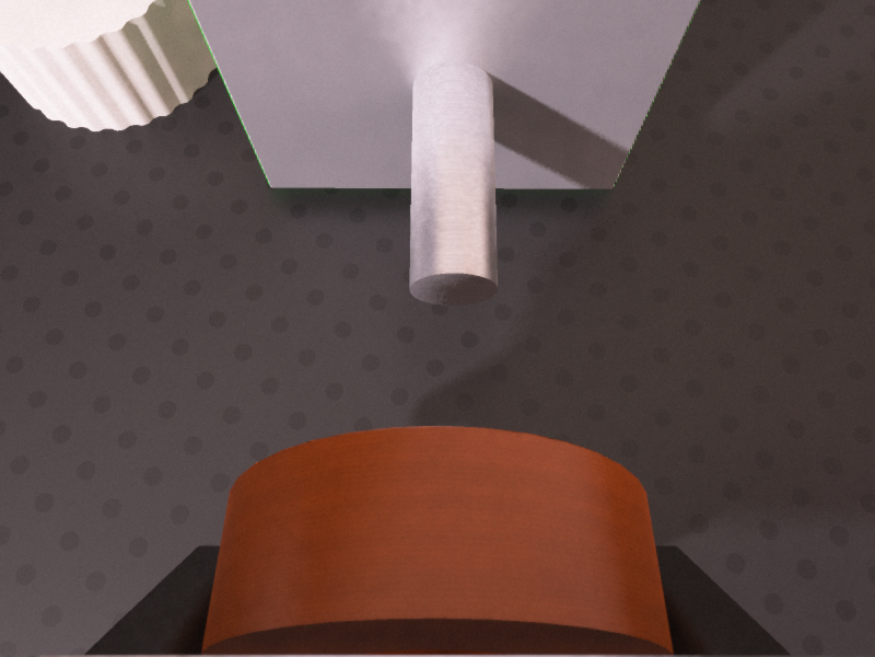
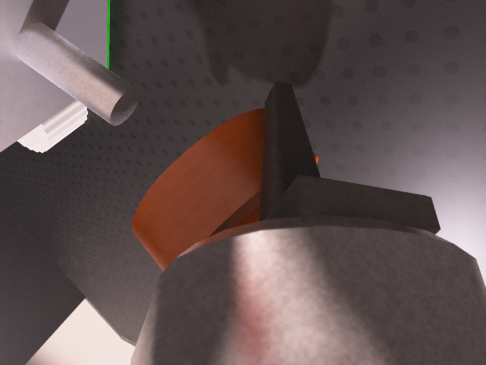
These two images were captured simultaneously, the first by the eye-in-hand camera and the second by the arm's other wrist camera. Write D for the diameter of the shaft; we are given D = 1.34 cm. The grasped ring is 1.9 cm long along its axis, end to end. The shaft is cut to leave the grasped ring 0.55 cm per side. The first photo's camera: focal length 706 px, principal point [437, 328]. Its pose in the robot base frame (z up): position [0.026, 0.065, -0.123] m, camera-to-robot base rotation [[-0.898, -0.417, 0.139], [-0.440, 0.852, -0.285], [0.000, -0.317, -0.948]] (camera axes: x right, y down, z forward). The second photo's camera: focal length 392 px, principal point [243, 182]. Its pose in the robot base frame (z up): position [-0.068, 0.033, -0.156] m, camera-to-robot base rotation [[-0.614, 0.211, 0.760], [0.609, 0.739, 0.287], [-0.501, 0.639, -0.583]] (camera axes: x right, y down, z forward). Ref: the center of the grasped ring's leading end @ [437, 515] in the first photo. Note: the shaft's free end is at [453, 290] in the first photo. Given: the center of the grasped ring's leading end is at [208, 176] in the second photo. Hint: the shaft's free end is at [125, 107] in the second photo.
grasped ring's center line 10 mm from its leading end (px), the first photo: [437, 592]
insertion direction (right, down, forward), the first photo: [0.00, -0.95, 0.32]
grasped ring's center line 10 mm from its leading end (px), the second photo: [229, 200]
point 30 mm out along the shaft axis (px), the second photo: [204, 163]
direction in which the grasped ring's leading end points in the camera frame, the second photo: [-0.65, -0.72, 0.23]
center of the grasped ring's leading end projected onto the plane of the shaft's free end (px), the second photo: [121, 114]
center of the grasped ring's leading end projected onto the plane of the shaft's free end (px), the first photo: [438, 286]
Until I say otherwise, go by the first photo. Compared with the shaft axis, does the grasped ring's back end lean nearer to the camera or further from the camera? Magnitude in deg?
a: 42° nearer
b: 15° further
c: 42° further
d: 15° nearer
d
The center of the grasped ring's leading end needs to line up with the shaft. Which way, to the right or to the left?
right
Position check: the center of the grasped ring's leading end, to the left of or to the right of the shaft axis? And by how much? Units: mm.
2.3 mm left
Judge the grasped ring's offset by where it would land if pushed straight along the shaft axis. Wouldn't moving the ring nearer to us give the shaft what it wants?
No
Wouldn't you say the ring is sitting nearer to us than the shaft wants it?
Yes
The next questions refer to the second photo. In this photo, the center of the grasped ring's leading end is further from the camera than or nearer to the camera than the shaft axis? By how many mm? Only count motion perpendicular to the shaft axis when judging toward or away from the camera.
1.1 mm further
